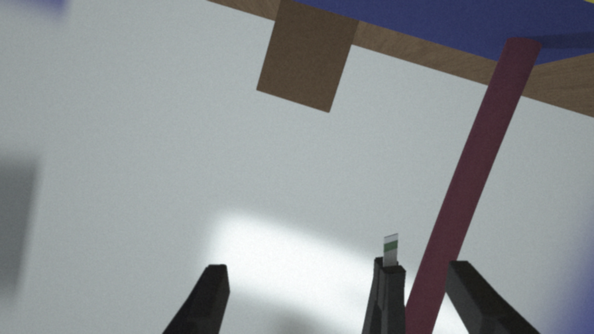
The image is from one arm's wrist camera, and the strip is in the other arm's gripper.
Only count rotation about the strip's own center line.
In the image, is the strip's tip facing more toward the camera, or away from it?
Toward

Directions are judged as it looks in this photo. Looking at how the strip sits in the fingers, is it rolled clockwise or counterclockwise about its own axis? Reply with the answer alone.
Counterclockwise

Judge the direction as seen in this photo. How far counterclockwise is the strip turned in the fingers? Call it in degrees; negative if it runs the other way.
13
